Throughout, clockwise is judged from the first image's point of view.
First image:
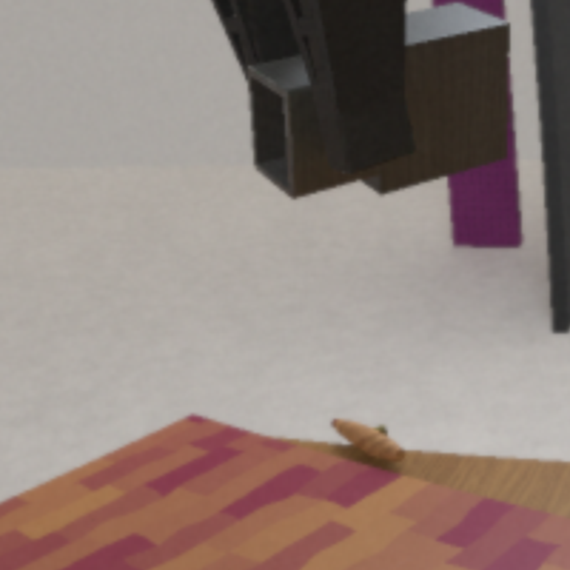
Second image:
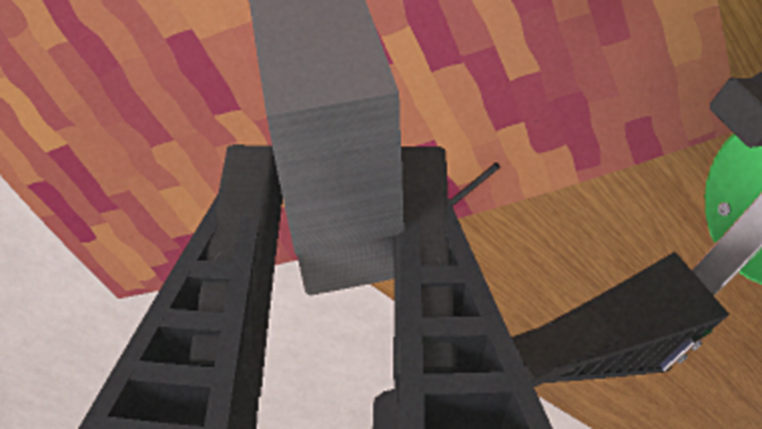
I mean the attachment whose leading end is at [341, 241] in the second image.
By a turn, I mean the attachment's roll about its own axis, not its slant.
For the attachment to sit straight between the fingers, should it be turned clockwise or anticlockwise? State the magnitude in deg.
Anticlockwise, 14°
